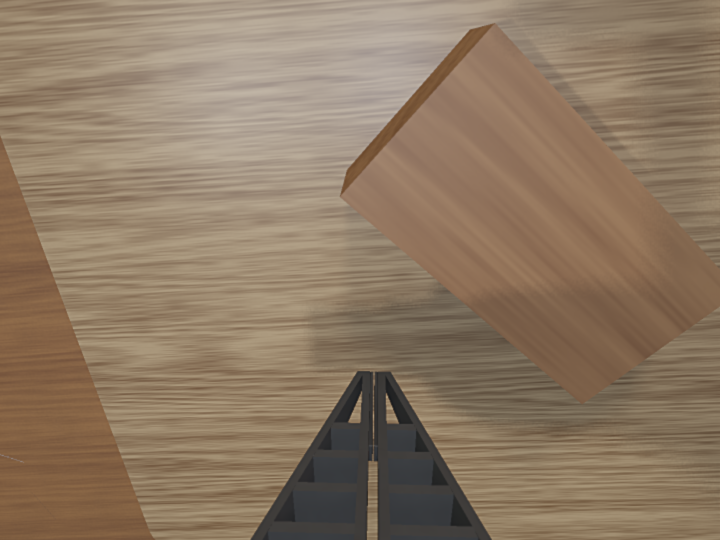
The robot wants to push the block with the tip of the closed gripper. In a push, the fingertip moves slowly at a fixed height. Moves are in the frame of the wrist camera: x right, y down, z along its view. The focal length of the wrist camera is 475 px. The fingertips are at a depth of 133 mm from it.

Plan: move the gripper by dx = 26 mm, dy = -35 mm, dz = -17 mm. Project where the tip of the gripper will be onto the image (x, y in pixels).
[483, 252]

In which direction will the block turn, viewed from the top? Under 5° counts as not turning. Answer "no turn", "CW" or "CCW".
CW
